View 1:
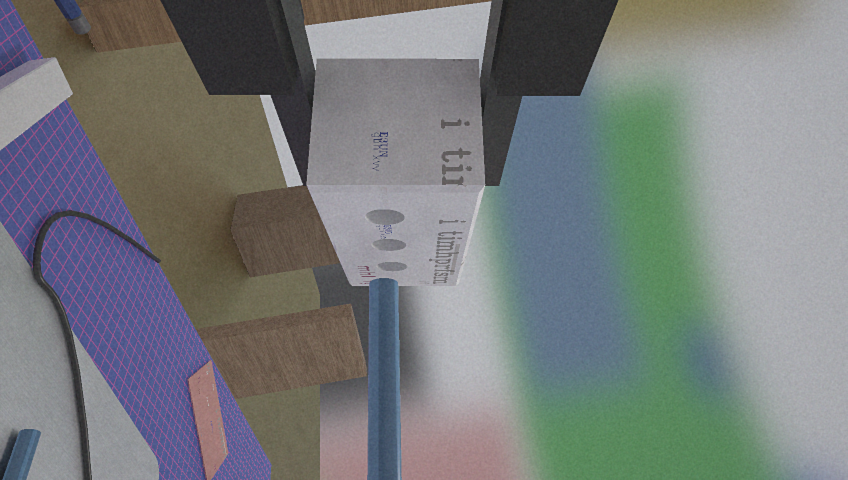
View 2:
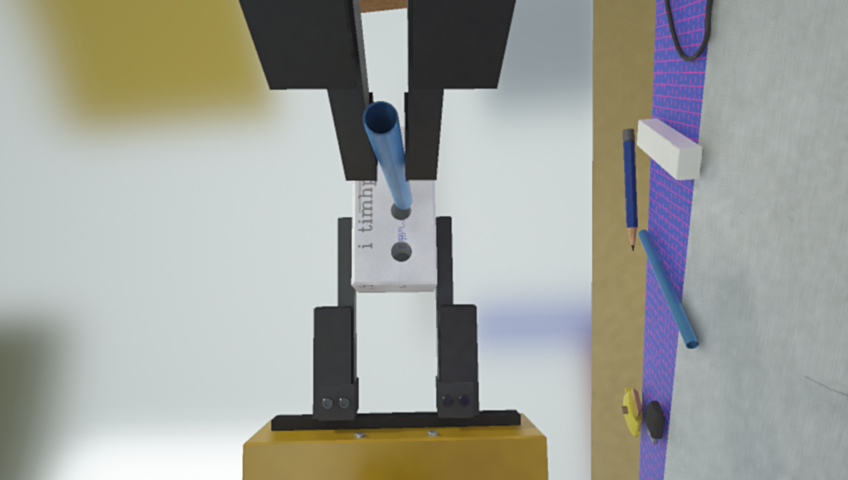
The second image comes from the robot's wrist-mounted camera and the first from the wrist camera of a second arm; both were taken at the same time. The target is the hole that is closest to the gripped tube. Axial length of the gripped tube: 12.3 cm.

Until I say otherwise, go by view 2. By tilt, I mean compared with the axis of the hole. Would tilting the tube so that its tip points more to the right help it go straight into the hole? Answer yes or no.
no
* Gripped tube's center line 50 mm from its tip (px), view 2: (397, 180)
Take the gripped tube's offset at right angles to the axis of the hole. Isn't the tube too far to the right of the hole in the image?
Yes
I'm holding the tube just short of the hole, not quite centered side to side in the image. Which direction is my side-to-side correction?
Leftward.
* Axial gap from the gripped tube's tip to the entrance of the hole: 11.0 mm
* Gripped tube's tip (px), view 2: (403, 200)
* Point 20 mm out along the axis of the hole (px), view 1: (387, 314)
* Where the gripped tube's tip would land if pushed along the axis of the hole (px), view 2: (403, 207)
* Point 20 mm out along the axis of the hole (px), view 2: (400, 198)
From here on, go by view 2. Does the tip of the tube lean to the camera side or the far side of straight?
It leans to the far side, by 7°.
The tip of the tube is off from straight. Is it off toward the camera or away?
away
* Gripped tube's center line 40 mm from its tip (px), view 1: (384, 434)
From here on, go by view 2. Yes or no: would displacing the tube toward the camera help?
Yes
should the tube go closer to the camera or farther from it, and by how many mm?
closer to the camera, 1.4 mm
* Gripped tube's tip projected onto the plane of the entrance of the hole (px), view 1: (384, 246)
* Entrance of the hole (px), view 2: (401, 210)
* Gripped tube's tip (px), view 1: (383, 283)
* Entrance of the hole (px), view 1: (388, 245)
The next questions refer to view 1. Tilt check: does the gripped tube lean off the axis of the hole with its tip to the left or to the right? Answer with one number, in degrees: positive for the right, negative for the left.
-1
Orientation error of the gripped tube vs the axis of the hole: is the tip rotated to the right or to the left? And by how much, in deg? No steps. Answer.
Left, 1°
